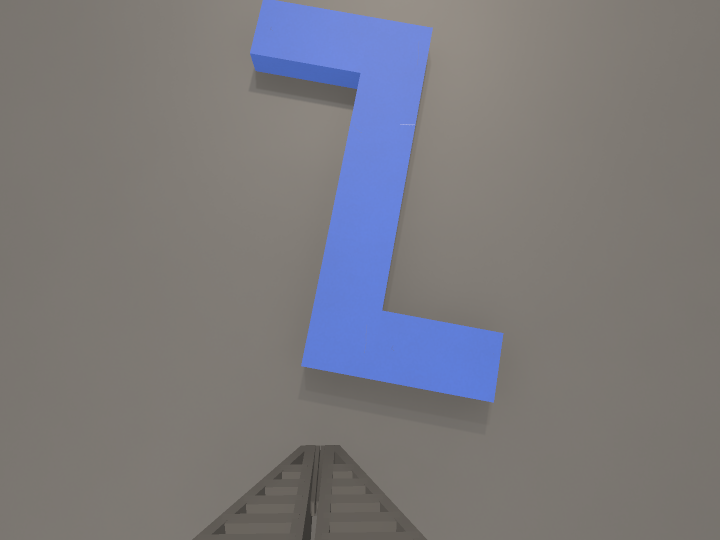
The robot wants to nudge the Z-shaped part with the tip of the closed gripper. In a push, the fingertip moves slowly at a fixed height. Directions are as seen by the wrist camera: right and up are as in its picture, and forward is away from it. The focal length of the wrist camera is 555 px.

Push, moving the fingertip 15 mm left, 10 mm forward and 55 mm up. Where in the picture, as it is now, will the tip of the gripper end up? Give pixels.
(275, 267)

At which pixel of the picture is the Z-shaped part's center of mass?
(370, 192)

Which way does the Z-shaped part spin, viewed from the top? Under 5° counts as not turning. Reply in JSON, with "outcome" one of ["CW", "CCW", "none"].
{"outcome": "CW"}
